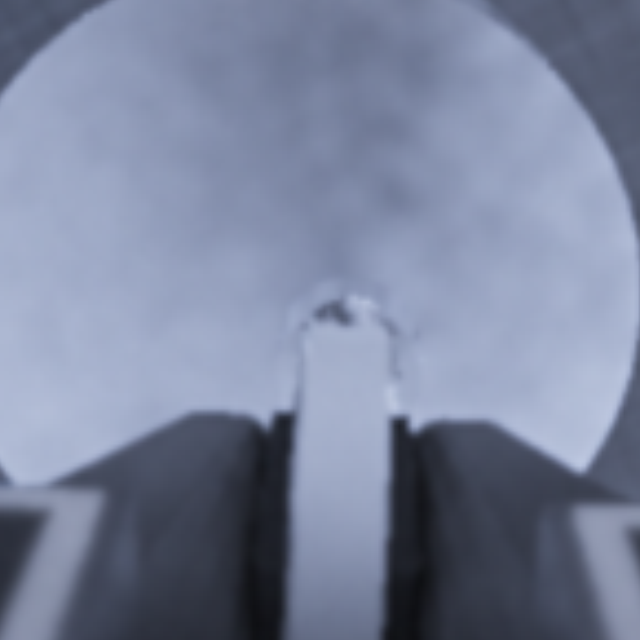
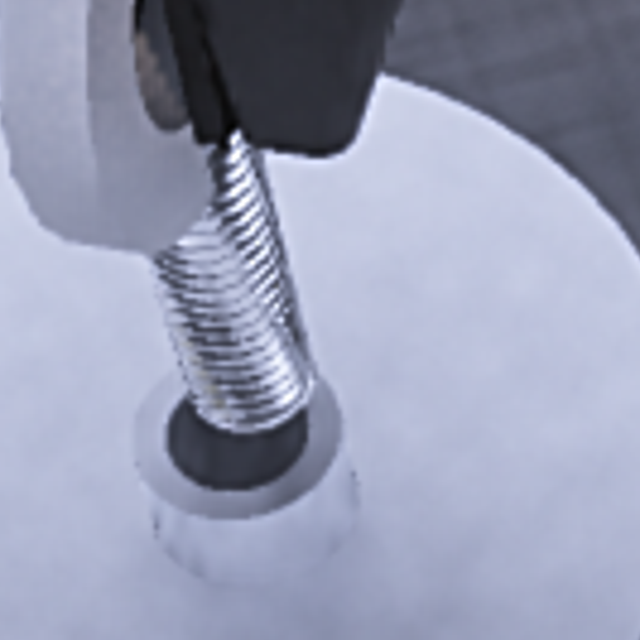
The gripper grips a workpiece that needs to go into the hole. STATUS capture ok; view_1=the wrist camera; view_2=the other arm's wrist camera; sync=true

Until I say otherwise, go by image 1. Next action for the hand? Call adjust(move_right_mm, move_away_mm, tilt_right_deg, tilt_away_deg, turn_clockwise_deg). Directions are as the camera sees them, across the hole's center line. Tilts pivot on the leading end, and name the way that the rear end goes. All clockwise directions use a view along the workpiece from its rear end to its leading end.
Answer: adjust(0.1, 3.6, 1, 0, 0)
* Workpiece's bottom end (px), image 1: (348, 339)
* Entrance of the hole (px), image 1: (348, 376)
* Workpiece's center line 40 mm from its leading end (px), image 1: (334, 595)
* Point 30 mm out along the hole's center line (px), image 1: (345, 558)
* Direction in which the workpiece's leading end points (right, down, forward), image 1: [0.00, -0.35, 0.94]
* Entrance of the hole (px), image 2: (237, 432)
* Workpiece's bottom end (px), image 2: (251, 382)
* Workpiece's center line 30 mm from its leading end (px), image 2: (161, 50)
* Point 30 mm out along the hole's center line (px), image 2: (150, 106)
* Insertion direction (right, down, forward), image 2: [-0.01, 0.49, 0.87]
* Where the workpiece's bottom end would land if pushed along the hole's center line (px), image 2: (251, 384)
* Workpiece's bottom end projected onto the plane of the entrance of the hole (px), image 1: (348, 338)
